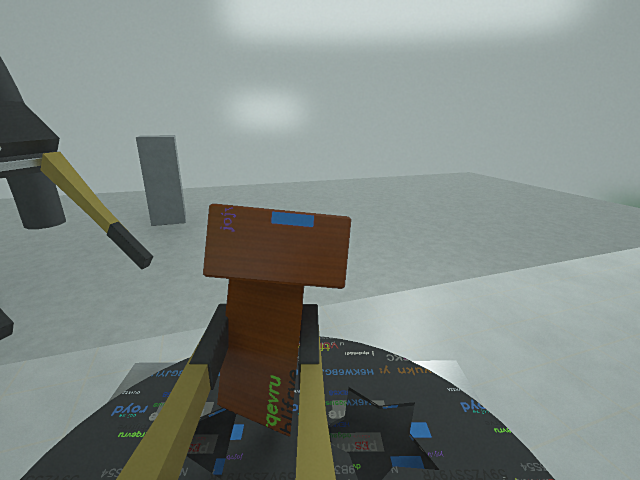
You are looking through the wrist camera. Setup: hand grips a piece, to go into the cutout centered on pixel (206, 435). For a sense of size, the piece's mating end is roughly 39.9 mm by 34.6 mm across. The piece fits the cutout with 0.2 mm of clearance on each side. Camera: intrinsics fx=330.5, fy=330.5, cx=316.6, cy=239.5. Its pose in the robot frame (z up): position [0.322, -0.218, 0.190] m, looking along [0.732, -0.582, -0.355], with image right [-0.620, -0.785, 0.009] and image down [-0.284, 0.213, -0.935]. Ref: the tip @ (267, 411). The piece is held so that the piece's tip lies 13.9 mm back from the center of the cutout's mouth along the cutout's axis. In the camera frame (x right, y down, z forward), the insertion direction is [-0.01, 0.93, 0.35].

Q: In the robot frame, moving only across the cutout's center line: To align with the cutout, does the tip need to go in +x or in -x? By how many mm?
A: +x, 16.9 mm

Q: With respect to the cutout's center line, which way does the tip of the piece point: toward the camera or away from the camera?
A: toward

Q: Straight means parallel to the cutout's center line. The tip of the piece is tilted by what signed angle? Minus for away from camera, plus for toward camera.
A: +18°

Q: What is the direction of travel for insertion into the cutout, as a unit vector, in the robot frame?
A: [0.00, 0.00, -1.00]

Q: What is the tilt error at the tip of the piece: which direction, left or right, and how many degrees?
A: Left, 11°

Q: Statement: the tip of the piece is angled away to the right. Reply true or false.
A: false

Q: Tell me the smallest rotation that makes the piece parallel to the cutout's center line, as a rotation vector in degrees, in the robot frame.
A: [-16, -13, 0]

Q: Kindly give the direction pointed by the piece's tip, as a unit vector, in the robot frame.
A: [-0.22, 0.28, -0.93]

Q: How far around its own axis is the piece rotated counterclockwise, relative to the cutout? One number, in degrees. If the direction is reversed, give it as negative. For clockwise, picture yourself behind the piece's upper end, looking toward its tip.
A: 0
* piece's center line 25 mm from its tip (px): (272, 357)
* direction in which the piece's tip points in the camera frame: [-0.09, 1.00, 0.01]
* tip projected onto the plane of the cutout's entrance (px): (268, 432)
